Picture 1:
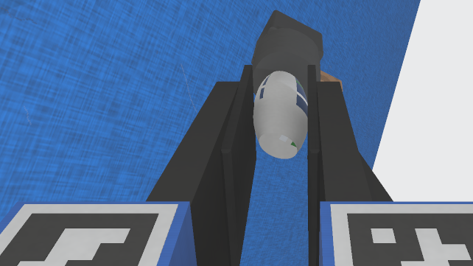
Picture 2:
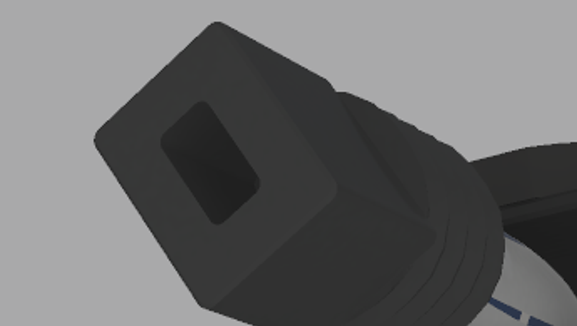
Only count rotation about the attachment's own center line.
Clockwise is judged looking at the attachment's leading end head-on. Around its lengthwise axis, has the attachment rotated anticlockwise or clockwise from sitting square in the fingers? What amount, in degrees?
29 deg anticlockwise
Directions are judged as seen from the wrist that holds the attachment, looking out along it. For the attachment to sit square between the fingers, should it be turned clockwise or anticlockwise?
Anticlockwise
